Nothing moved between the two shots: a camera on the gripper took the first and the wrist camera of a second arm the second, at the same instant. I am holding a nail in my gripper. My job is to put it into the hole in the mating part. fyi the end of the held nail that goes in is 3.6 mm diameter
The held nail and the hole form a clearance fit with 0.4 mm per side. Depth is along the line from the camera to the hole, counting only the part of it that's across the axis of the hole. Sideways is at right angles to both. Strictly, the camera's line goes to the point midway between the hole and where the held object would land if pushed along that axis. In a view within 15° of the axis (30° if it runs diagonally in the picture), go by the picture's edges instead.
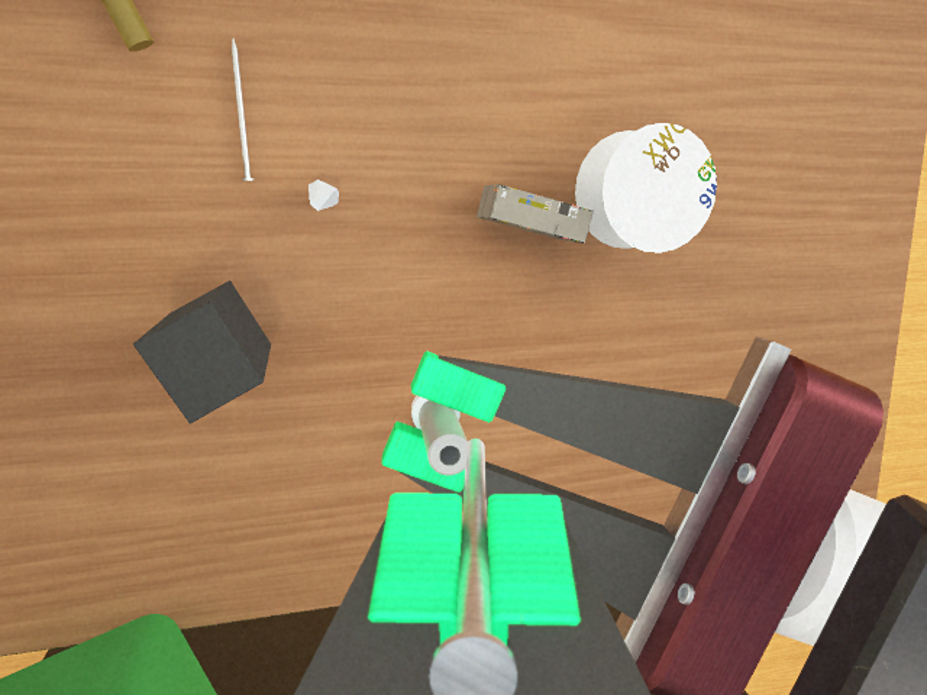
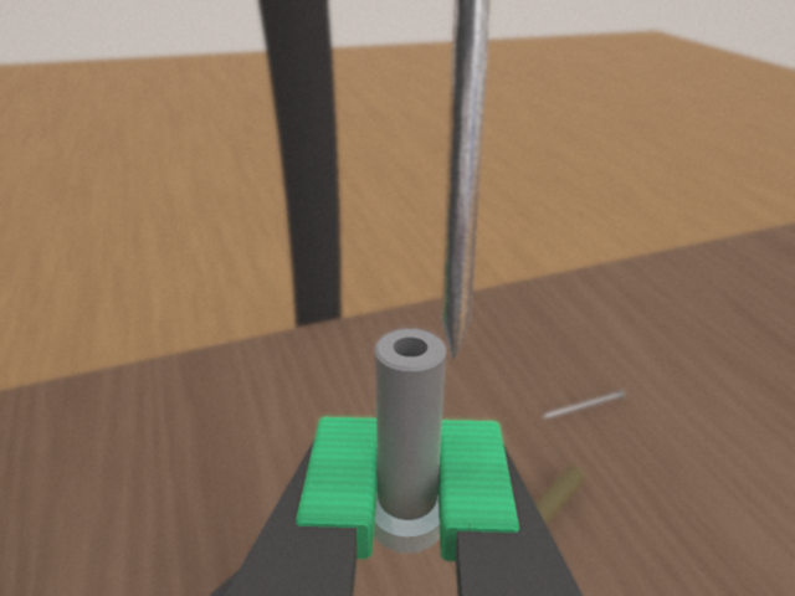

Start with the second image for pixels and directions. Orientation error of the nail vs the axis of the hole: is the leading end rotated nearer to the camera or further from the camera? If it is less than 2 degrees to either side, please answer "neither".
nearer
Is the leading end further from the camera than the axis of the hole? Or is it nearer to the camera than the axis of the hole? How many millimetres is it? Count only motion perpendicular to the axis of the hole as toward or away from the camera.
nearer, 3.2 mm
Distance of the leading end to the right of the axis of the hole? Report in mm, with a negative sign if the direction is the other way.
+5.5
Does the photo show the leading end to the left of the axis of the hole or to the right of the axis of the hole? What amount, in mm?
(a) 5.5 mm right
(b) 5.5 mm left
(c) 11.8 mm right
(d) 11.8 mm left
a
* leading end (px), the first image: (475, 439)
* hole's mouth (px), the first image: (449, 455)
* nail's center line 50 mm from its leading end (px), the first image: (474, 546)
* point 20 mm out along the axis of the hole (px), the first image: (463, 496)
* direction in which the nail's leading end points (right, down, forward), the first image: [0.02, -0.14, 0.99]
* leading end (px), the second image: (454, 358)
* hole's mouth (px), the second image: (410, 346)
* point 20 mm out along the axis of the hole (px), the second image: (413, 197)
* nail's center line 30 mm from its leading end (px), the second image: (467, 95)
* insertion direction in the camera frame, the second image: [0.00, 0.86, 0.51]
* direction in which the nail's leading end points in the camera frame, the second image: [-0.01, 0.94, 0.35]
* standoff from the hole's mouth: 0.9 mm
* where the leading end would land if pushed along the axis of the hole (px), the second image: (453, 364)
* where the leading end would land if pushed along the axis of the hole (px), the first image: (474, 438)
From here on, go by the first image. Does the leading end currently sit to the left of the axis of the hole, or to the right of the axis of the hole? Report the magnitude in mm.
right, 6.1 mm
